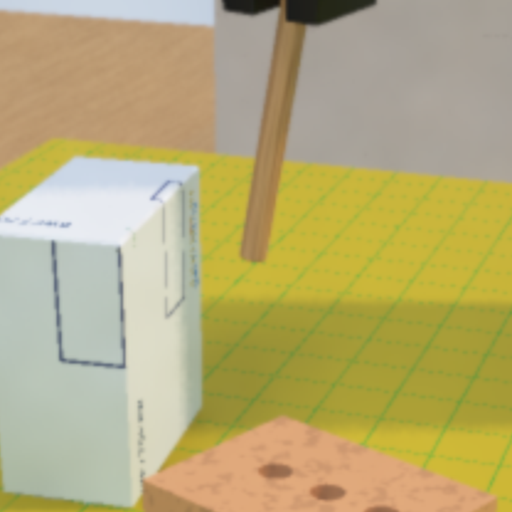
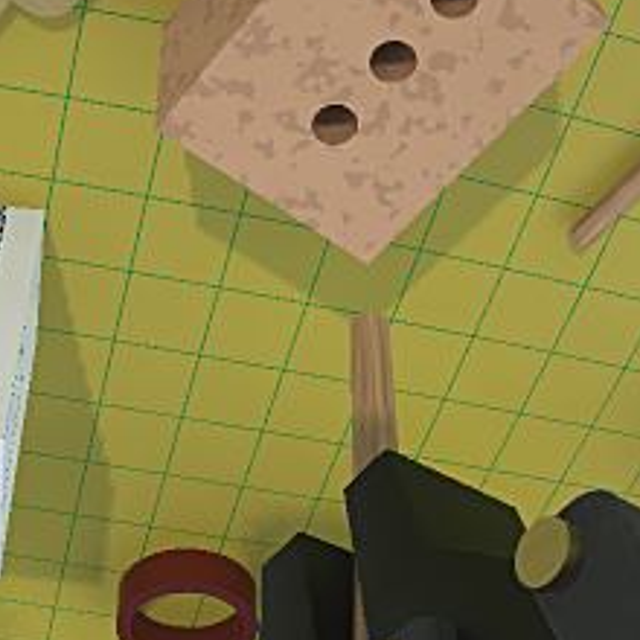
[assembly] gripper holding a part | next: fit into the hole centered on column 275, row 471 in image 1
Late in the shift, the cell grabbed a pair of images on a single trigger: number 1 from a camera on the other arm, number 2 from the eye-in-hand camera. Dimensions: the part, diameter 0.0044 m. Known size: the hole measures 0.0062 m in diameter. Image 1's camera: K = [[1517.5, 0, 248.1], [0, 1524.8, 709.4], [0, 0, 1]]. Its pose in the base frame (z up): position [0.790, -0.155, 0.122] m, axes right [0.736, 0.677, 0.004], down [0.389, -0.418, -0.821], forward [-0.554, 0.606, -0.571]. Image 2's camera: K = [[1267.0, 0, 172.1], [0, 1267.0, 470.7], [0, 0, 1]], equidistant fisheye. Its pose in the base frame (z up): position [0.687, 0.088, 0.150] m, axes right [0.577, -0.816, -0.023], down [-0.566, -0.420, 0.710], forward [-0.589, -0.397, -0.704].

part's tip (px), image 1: (252, 258)
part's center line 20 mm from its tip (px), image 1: (274, 128)
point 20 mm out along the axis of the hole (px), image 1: (277, 361)
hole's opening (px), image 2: (334, 124)
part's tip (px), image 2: (369, 328)
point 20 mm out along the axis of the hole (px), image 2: (348, 208)
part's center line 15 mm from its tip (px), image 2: (373, 403)
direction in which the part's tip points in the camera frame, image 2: [0.11, -0.59, 0.80]
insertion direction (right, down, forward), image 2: [0.02, -0.71, 0.70]
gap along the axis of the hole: 37.5 mm
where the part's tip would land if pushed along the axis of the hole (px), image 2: (341, 152)
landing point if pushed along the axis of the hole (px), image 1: (251, 472)
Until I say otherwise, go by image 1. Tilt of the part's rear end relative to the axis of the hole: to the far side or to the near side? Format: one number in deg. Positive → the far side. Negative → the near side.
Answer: 4
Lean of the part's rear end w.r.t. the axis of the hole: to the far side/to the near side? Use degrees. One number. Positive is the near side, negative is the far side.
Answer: -4
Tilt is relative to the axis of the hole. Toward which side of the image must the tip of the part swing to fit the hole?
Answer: Right
